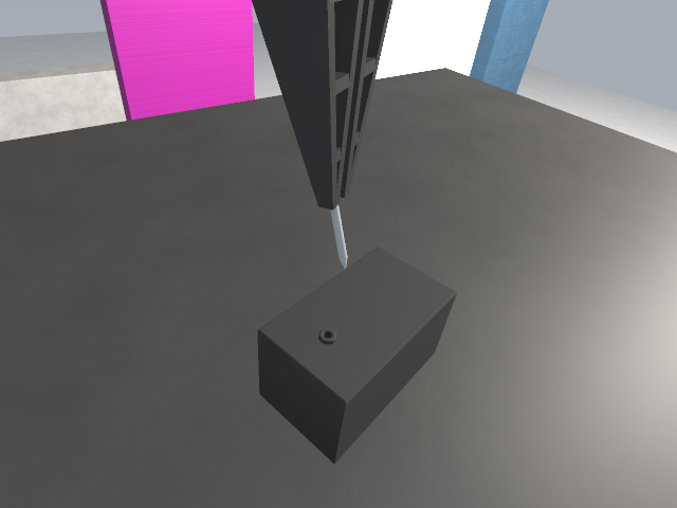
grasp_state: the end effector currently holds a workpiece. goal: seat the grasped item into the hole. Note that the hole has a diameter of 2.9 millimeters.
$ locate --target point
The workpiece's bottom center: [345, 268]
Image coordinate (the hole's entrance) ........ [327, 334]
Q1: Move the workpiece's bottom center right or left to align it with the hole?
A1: left

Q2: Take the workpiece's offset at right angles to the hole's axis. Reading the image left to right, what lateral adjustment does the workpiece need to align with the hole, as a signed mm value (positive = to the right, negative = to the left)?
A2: -2.8 mm

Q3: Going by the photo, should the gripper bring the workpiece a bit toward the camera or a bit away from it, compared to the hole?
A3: A bit away from the camera, 1.8 mm.

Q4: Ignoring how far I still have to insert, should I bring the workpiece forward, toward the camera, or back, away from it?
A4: I should bring it back.

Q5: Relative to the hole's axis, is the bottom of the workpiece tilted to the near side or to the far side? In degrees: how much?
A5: near side, 13 degrees

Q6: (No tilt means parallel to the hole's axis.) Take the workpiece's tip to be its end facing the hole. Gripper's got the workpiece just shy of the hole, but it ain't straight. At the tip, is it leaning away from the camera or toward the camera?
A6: Toward

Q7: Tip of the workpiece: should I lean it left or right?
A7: Left.

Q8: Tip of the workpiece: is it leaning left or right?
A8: Right.
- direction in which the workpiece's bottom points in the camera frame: [0.16, 0.90, 0.41]
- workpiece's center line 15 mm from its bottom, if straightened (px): [351, 227]
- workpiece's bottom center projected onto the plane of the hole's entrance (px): [335, 339]
